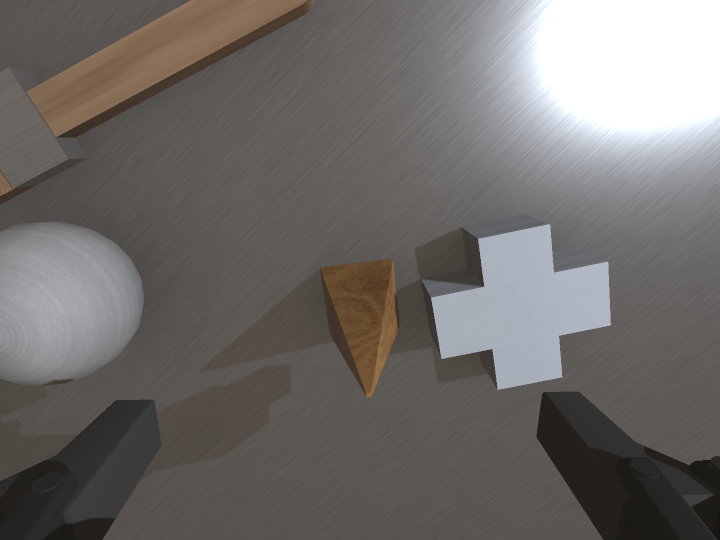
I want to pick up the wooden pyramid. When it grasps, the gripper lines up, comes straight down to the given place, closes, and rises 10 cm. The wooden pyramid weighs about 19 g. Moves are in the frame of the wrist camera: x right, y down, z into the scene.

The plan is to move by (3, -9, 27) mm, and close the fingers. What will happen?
It's held firmly, and lifts cleanly.

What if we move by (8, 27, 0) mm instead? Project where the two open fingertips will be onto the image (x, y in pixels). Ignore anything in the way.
(189, 532) and (569, 522)

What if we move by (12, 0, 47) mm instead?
(255, 376) and (519, 371)

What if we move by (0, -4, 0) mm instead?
(157, 408) and (538, 401)

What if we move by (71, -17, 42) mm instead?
(420, 330) and (690, 326)
